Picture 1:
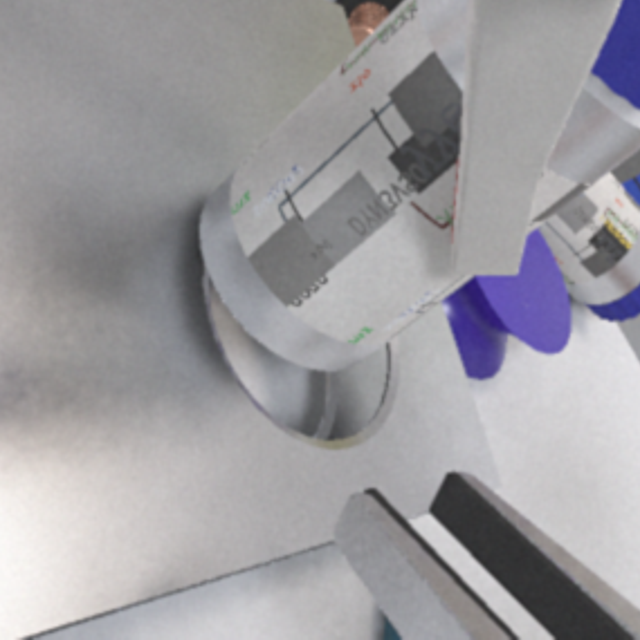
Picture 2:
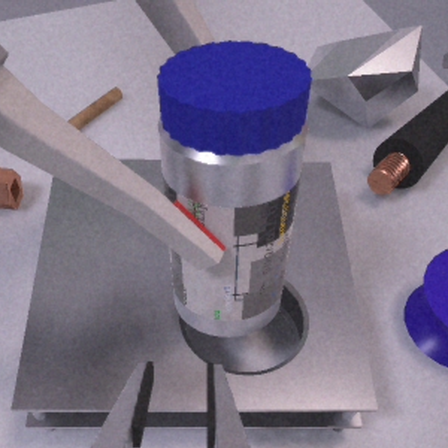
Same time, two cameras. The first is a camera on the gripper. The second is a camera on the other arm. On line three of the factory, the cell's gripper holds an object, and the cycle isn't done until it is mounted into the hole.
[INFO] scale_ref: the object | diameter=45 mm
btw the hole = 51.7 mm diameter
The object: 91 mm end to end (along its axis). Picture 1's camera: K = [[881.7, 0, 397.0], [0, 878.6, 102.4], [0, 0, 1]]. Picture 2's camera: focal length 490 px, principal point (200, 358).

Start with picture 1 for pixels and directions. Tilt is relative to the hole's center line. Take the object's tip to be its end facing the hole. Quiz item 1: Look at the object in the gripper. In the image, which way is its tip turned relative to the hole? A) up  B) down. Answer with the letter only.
B

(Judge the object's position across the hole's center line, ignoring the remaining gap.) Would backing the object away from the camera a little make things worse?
No

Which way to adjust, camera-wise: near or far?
Far.

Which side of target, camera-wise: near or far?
Near.

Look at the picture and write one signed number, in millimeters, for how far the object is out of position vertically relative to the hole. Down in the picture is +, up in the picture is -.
-8.9 mm

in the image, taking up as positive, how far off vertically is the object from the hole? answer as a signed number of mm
+8.9 mm
